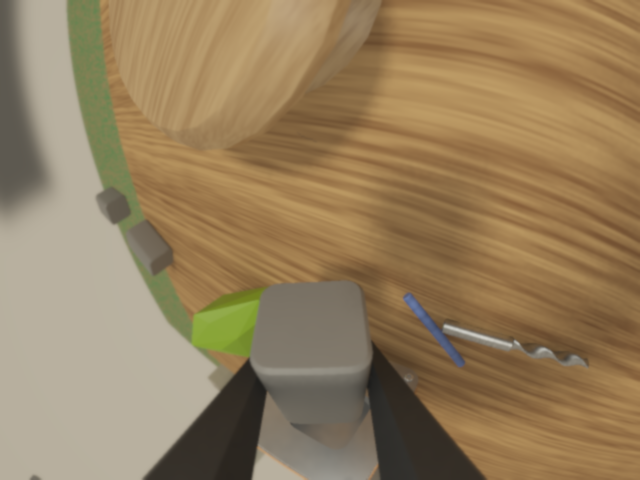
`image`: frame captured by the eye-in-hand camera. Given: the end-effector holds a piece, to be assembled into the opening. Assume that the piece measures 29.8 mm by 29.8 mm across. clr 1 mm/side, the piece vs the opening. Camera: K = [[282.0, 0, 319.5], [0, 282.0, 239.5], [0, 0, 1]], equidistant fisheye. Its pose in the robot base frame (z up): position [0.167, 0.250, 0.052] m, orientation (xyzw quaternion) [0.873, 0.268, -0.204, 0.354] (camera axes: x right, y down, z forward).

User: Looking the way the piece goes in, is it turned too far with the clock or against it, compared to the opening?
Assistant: Against it

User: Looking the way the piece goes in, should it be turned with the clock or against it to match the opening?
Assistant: With it

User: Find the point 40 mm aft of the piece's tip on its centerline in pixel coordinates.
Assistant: (313, 336)

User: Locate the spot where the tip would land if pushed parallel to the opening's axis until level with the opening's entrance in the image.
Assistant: (327, 413)

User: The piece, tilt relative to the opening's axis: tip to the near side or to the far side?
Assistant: far side

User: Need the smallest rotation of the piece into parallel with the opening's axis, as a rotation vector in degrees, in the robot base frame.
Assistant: [-2, -1, 4]

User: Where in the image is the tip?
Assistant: (322, 389)

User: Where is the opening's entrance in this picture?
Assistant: (329, 411)

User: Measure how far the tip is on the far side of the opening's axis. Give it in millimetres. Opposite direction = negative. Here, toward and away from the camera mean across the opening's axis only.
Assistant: -0.8

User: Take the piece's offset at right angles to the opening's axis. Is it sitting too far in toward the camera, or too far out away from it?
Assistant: Too far in toward the camera

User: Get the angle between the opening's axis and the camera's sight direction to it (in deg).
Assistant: 22 deg
